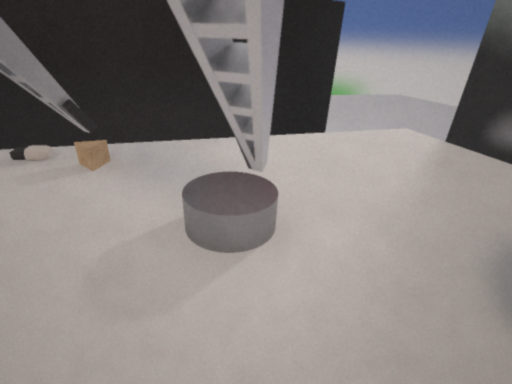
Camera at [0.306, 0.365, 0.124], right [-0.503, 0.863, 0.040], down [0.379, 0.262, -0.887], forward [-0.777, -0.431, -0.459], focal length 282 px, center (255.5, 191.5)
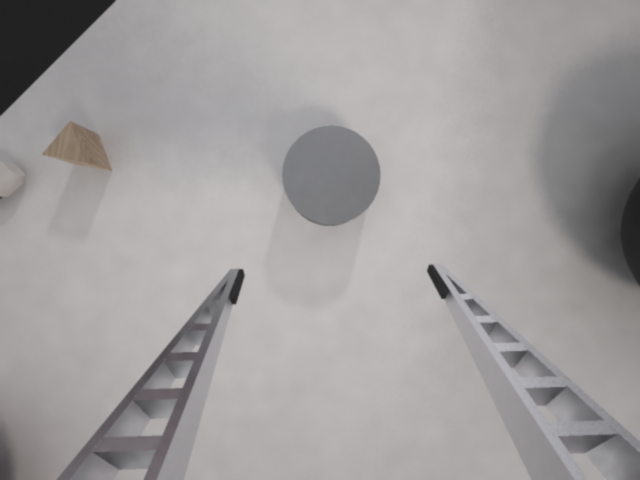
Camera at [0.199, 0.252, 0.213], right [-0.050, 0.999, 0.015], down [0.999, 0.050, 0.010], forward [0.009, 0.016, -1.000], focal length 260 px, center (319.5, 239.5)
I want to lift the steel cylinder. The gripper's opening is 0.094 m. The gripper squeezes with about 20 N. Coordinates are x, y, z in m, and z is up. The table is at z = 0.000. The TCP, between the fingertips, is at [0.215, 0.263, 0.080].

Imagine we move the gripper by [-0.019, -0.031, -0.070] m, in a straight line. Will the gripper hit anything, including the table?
No.
